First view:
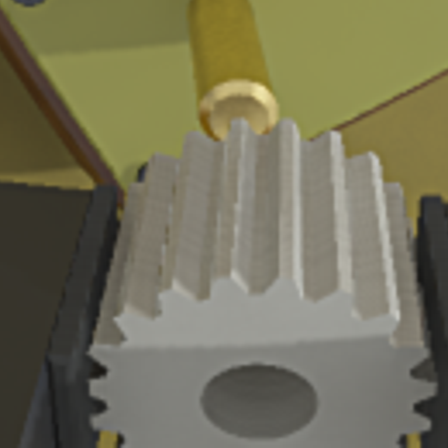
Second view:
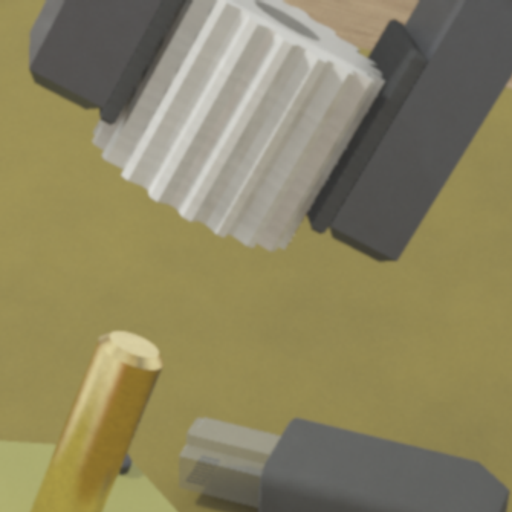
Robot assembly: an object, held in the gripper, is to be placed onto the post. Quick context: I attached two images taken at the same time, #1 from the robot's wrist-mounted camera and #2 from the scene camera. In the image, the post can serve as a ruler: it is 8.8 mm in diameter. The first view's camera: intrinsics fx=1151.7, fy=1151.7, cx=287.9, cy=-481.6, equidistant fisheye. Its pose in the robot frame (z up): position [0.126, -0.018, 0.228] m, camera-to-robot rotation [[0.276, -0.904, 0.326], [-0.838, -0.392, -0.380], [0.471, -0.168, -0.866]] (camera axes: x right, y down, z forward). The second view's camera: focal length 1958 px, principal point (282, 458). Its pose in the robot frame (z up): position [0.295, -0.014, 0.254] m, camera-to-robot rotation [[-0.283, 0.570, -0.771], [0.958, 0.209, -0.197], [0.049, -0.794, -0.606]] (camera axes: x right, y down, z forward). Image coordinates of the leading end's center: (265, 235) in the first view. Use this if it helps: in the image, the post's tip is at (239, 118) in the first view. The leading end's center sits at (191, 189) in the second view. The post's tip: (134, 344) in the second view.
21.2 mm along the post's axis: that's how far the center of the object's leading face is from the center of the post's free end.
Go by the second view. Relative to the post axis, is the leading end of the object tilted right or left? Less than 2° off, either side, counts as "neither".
Left
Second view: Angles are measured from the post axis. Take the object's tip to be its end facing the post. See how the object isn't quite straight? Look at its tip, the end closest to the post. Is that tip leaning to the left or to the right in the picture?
Left
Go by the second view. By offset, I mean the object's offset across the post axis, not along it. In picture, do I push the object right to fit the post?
Yes
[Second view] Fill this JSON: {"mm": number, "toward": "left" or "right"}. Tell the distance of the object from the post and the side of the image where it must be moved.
{"mm": 0.7, "toward": "right"}
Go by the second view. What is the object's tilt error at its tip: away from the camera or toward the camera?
The tip is off by 2° toward the camera.
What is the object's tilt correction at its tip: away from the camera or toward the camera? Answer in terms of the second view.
The tip needs 2° away from the camera.
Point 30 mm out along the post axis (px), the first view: (271, 282)
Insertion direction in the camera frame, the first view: [-0.13, -0.01, 0.99]
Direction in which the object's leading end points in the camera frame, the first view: [0.00, -0.02, 1.00]
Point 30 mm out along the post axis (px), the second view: (222, 127)
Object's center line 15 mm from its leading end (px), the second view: (252, 82)
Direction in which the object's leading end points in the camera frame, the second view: [-0.50, 0.80, 0.33]
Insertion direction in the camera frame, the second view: [-0.38, 0.84, 0.38]
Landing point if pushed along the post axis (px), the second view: (130, 339)
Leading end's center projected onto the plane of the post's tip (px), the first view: (243, 126)
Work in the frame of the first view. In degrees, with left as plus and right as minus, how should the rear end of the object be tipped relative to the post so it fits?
-8°
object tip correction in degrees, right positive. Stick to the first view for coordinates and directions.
-8
